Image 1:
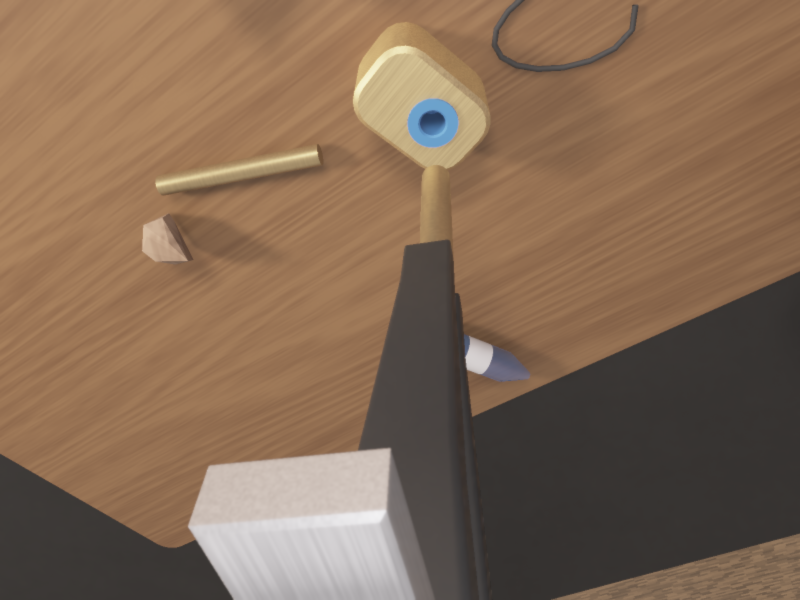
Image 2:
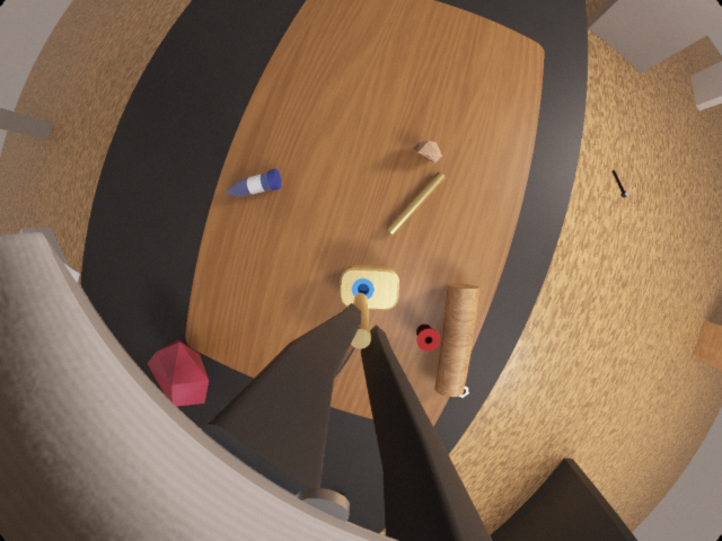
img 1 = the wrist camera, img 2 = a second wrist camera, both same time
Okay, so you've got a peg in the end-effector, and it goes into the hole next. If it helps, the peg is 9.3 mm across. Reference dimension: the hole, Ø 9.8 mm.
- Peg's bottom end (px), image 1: x=435, y=177
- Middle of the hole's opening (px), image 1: x=432, y=124
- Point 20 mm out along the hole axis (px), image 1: x=434, y=148
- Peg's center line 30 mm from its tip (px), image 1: x=436, y=223
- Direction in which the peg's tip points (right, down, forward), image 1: [0.04, -0.60, 0.80]
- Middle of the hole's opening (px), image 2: x=363, y=289
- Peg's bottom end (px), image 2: x=360, y=299
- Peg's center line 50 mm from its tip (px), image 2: x=360, y=321
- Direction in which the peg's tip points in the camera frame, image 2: [0.00, -0.13, 0.99]
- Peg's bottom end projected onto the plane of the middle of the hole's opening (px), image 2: x=362, y=289
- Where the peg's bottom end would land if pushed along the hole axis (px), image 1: x=433, y=124
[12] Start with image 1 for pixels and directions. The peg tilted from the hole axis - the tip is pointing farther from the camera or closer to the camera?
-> Farther
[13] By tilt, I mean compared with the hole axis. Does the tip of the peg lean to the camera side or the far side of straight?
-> It leans to the far side, by 3°.
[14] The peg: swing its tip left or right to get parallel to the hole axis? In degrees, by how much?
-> Left, 1°
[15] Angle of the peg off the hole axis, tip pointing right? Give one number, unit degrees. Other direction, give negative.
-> 1
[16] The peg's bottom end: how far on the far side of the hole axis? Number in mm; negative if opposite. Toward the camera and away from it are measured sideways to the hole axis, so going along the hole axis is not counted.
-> 0.1
